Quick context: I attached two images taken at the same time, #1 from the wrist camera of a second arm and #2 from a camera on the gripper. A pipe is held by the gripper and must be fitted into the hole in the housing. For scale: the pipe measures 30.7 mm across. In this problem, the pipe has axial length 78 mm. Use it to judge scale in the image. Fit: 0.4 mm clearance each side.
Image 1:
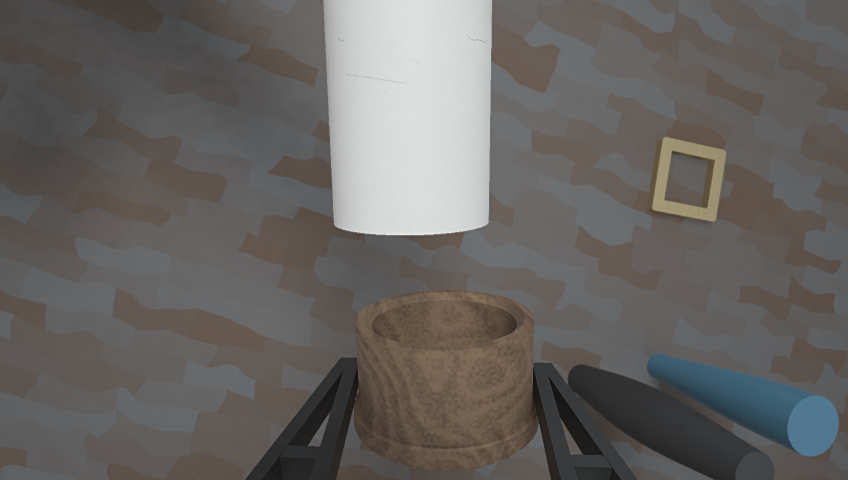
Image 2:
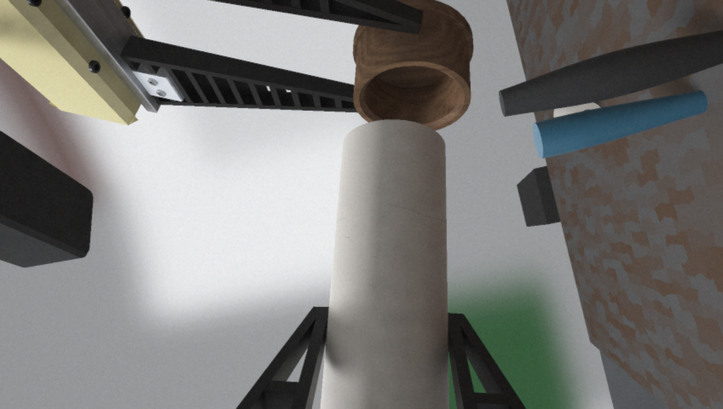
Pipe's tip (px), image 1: (411, 220)
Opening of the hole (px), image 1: (444, 315)
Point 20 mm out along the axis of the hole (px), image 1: (442, 224)
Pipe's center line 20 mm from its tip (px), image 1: (409, 117)
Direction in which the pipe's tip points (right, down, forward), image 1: [0.01, 0.98, 0.21]
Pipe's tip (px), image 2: (393, 148)
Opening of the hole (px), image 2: (411, 101)
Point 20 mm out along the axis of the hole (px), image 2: (410, 154)
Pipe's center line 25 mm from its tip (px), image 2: (390, 226)
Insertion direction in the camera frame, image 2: [0.06, -0.92, 0.39]
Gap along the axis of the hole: 22 mm
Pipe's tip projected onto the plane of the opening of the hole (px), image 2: (395, 89)
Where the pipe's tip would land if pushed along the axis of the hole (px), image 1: (414, 324)
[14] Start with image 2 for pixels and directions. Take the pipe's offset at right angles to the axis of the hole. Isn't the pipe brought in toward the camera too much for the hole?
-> Yes
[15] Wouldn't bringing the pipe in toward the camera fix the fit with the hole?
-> No
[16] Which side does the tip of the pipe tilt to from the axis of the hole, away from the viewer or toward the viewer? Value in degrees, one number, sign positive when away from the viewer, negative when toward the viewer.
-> -1
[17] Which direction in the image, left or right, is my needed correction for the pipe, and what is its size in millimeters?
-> Right, 5 mm
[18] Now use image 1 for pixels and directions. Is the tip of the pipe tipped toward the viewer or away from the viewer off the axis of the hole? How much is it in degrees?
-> 0°
